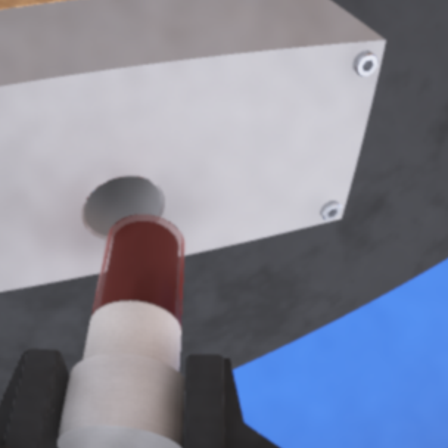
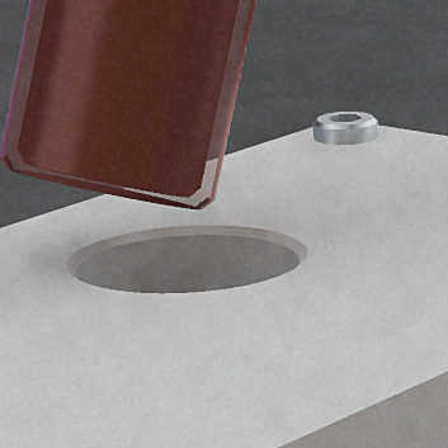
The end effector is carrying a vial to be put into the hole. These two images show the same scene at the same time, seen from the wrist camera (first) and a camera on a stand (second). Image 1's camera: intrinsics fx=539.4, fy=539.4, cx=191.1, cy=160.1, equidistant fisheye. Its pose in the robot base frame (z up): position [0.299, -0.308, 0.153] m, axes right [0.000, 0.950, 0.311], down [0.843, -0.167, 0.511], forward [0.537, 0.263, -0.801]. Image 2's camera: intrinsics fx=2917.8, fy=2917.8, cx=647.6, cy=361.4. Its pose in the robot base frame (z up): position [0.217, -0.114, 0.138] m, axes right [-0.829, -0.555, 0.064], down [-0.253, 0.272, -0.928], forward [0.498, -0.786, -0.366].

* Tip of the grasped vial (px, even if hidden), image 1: [146, 240]
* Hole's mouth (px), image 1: [123, 209]
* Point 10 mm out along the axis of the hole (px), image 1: [133, 238]
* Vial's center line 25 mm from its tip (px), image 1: [136, 323]
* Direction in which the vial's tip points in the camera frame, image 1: [0.02, -0.57, 0.82]
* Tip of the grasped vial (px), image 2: [105, 189]
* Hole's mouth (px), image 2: [187, 258]
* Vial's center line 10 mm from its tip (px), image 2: [128, 74]
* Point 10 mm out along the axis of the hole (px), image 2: [180, 145]
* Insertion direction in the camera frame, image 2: [0.01, 0.95, 0.32]
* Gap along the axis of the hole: 6.2 mm
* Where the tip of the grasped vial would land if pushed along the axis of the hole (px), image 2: [110, 259]
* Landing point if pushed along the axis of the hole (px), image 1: [140, 223]
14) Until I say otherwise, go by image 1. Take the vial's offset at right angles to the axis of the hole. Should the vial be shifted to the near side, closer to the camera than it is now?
Yes
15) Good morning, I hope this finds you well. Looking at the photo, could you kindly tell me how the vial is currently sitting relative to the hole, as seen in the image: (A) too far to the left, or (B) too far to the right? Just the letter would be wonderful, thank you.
B
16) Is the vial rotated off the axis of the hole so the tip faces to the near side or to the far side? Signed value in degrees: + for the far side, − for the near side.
6.6
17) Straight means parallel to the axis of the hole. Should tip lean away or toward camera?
toward
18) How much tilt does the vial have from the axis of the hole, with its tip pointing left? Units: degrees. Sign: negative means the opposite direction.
-18.6
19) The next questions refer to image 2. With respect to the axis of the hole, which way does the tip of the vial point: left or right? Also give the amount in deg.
15.3° left
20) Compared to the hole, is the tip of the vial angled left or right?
Left.
